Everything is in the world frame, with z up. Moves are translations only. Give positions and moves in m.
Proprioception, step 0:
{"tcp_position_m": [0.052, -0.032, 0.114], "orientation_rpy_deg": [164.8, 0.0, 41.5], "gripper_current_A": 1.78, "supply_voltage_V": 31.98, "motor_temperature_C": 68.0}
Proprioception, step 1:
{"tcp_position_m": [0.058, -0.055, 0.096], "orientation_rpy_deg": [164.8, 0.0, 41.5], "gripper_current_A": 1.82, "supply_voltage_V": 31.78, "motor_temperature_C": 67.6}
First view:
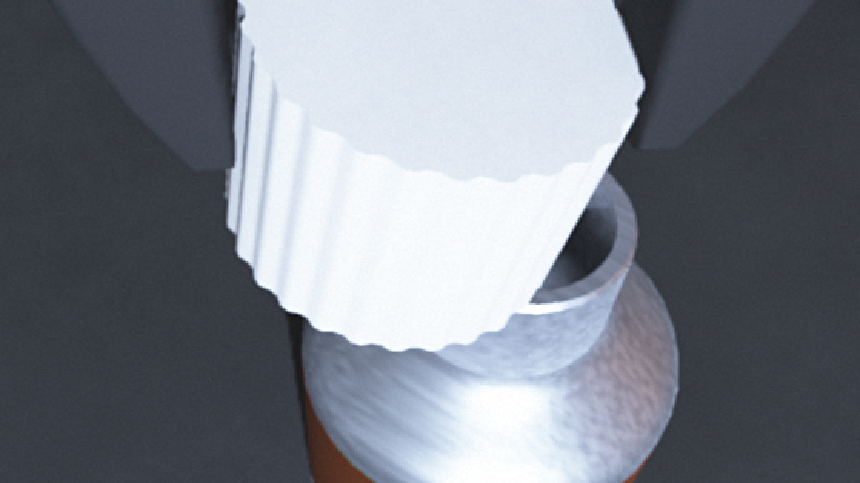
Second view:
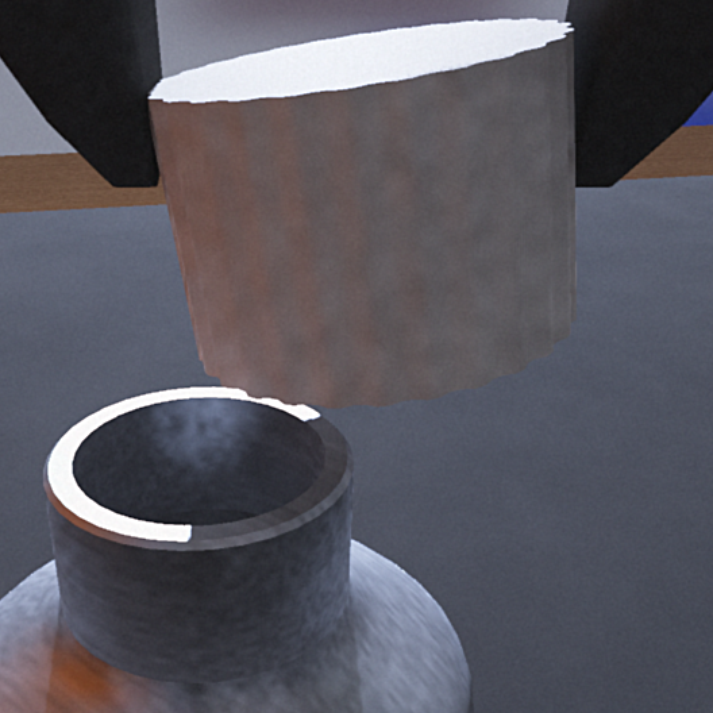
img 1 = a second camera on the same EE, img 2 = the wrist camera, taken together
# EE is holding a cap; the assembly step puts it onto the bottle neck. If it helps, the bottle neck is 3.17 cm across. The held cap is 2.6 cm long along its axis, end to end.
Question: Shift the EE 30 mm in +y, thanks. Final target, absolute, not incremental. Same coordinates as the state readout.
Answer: [0.058, -0.025, 0.096]
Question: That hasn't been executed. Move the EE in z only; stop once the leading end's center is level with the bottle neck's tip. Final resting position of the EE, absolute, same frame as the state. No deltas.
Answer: [0.058, -0.055, 0.085]
